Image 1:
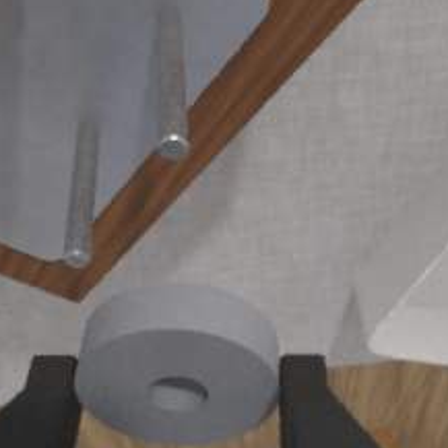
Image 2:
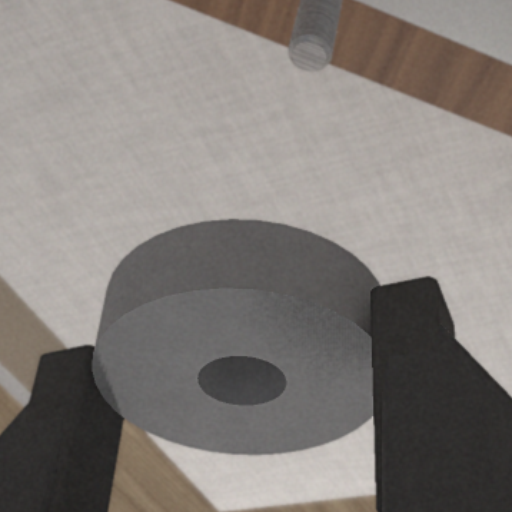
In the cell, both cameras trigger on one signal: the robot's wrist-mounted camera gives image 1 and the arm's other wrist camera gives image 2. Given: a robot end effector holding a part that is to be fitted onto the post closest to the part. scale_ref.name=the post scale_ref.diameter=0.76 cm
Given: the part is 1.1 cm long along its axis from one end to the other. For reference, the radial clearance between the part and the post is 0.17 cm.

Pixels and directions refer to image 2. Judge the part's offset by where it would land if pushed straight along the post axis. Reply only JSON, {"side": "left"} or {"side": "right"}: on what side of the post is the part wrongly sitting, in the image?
{"side": "left"}
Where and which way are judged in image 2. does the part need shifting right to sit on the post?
yes
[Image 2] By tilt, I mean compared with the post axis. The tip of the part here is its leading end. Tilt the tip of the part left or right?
Right
